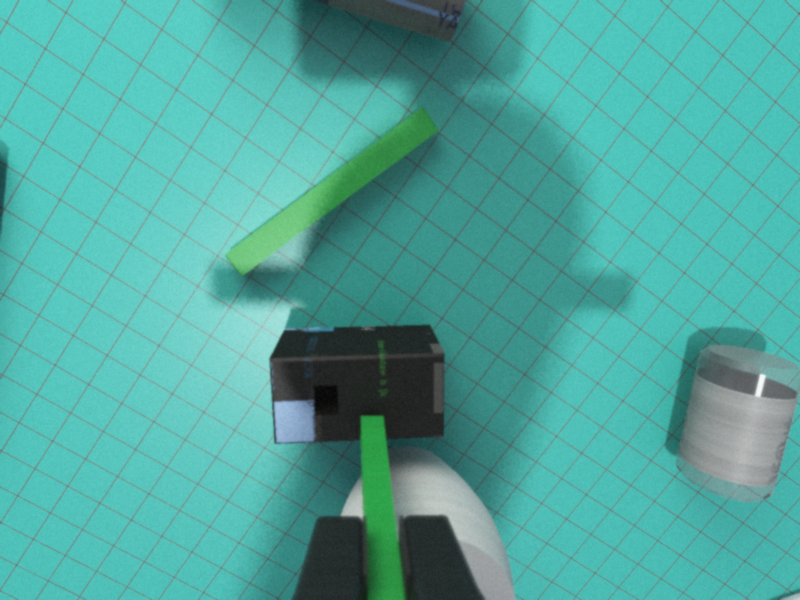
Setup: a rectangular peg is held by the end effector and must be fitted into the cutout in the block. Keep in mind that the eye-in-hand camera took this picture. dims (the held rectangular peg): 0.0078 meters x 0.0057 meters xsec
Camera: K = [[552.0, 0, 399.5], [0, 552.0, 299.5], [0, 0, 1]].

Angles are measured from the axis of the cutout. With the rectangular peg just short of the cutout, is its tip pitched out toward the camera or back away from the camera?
Out toward the camera
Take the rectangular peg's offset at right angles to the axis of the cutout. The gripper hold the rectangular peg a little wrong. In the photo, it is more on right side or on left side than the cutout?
Right side
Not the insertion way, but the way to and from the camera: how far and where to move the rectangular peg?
6.7 mm closer to the camera
